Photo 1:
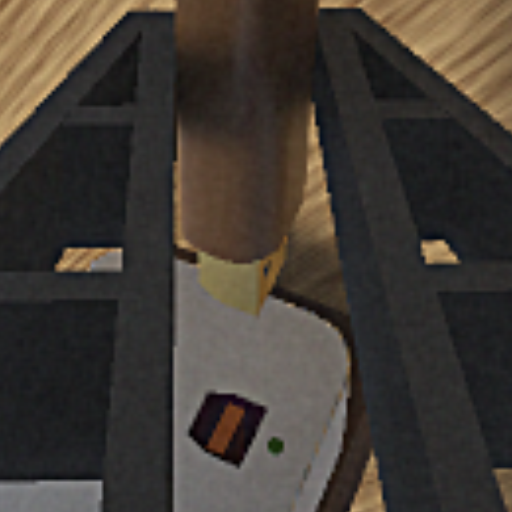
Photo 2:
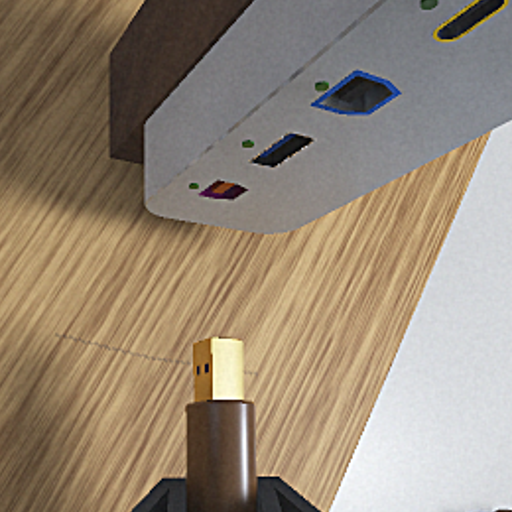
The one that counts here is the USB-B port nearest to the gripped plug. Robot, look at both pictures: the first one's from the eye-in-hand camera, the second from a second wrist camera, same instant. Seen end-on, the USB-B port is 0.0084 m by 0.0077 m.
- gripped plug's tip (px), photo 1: (240, 276)
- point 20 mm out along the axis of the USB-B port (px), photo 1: (227, 330)
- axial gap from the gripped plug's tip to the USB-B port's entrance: 29.8 mm
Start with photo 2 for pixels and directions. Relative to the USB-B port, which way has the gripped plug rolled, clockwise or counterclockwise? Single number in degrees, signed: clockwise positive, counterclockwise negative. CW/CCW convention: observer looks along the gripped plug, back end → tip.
-0.7
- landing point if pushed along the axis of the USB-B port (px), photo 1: (236, 423)
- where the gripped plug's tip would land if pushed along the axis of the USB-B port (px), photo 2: (217, 191)
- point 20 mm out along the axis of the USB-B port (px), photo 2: (225, 290)
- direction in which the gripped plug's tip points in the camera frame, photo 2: [-0.01, -1.00, 0.09]
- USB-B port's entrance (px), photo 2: (224, 191)
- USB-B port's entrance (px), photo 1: (225, 425)
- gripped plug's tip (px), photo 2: (219, 340)
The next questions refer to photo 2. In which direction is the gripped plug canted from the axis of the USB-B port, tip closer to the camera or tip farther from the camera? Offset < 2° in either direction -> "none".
none
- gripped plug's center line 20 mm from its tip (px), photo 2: (220, 444)
